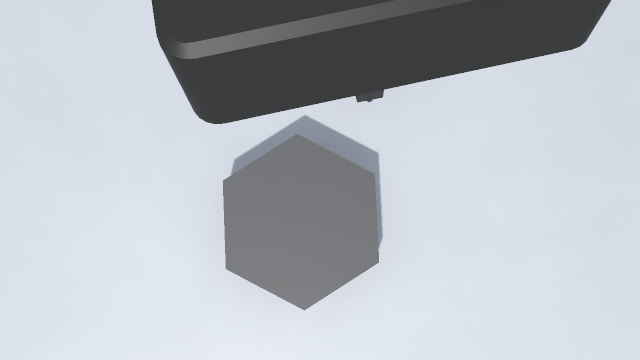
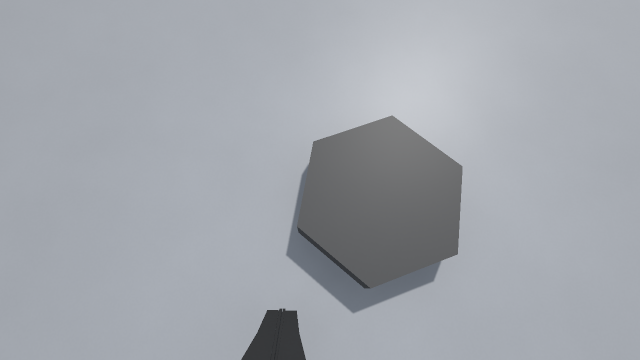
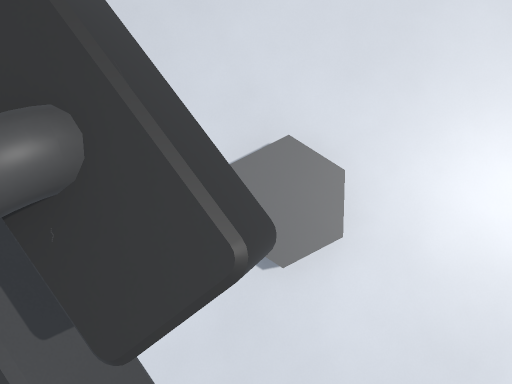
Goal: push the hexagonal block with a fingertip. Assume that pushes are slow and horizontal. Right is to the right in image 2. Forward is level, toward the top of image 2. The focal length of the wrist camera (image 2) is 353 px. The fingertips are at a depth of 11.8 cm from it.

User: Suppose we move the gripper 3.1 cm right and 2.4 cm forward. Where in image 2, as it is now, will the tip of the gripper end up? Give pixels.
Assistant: (372, 255)

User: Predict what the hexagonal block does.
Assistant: It slides, and turns counterclockwise by about 15° (seen from above).
